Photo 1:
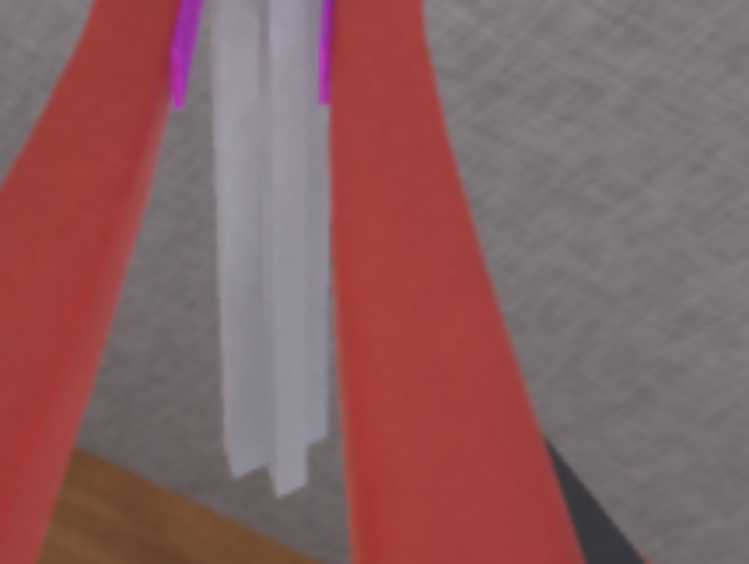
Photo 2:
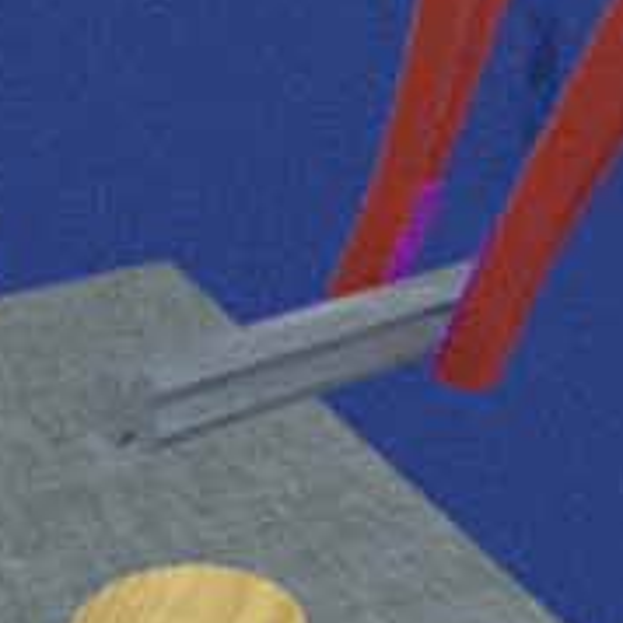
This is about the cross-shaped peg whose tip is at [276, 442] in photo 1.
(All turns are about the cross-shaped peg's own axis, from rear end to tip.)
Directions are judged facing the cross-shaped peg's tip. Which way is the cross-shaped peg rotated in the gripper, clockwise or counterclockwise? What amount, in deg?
22.4 degrees clockwise
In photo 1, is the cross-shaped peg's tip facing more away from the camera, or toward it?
Away
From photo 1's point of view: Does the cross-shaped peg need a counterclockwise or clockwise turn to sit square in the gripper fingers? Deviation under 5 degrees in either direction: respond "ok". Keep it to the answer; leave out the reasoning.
Clockwise
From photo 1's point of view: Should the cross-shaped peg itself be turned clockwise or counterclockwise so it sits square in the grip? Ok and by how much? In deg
22.4 degrees clockwise
